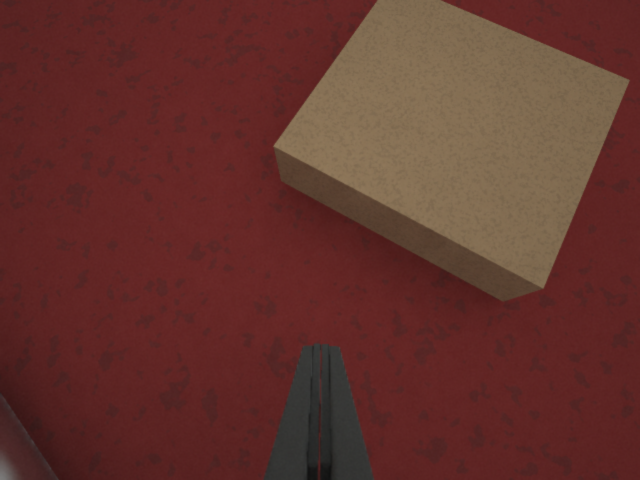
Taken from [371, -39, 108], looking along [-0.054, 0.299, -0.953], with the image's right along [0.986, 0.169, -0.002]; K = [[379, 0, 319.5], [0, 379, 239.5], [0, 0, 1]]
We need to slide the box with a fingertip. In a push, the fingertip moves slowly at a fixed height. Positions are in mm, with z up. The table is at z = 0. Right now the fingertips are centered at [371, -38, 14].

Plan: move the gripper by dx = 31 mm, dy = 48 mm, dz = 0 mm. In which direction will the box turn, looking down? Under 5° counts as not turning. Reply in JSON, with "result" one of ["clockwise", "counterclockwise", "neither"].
{"result": "counterclockwise"}

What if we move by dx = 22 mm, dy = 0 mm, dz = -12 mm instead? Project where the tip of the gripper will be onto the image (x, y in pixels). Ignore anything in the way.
[403, 371]
